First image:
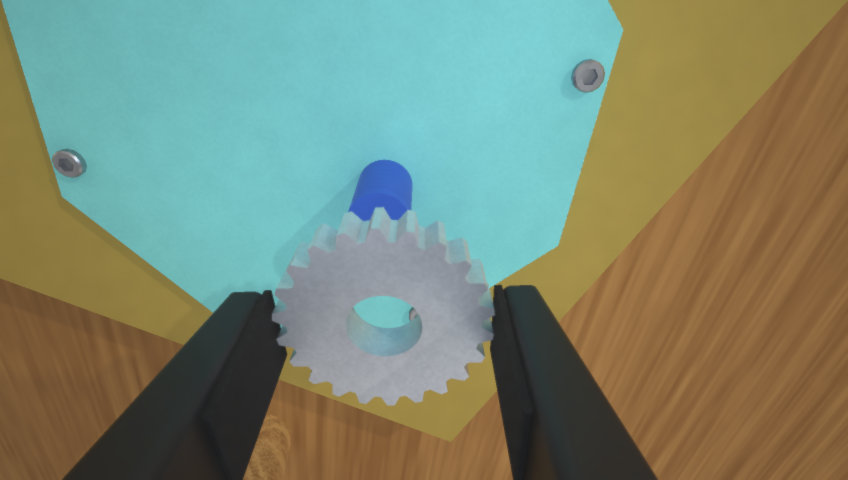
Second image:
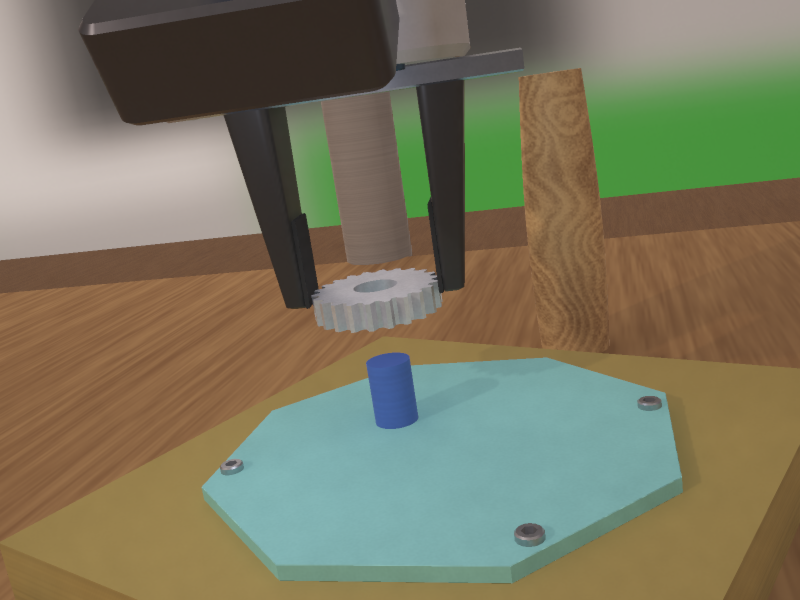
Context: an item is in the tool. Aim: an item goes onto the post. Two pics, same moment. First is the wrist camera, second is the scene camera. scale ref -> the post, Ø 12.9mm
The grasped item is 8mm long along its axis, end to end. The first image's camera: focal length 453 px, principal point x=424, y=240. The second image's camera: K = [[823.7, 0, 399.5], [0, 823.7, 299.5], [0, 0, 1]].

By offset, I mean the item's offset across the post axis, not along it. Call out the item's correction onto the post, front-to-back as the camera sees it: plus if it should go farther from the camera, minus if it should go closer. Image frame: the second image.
-10.5 mm
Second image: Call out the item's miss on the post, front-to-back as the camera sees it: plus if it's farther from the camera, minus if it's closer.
+10.5 mm
